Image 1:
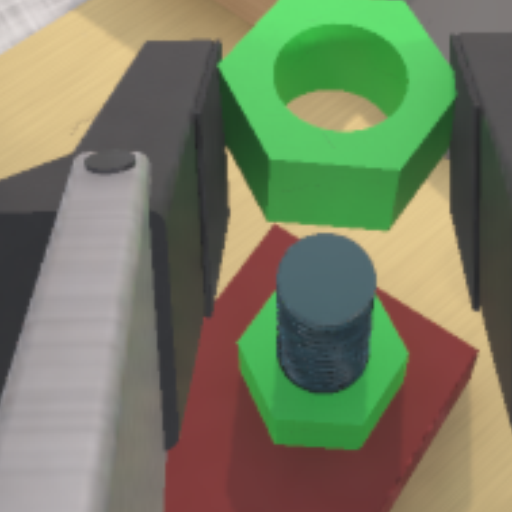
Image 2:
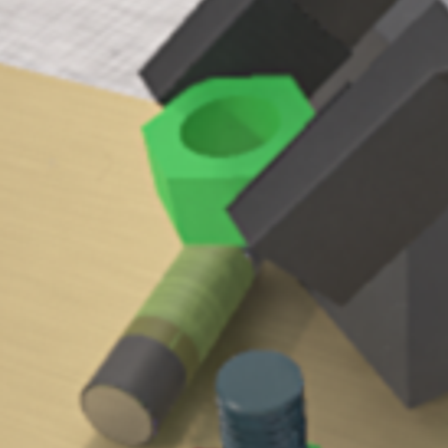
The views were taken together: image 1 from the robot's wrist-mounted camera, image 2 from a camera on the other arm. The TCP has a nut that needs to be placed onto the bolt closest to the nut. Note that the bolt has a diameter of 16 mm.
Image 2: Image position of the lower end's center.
[244, 193]
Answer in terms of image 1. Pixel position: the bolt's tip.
[326, 277]
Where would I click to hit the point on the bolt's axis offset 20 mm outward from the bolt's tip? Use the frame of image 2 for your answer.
[252, 293]
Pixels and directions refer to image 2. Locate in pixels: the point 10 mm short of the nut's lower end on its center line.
[233, 144]
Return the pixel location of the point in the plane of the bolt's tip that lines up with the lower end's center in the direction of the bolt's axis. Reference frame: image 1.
[326, 277]
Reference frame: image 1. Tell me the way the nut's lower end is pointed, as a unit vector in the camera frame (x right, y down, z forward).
[-0.06, 0.66, 0.75]
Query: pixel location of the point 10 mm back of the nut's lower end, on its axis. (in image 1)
[338, 93]
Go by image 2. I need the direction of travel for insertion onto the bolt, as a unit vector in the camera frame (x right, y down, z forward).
[0.05, 0.82, 0.57]
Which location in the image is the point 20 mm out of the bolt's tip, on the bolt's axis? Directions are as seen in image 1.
[329, 217]
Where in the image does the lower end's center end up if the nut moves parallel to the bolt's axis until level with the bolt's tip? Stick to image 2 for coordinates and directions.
[259, 379]
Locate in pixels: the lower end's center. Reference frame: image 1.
[333, 141]
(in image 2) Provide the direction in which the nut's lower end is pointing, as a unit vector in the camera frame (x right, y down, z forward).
[0.14, 0.82, 0.56]
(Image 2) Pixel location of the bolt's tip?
[259, 379]
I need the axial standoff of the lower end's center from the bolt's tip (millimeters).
41.4 mm
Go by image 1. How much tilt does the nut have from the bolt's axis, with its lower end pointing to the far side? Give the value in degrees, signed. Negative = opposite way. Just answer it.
-5
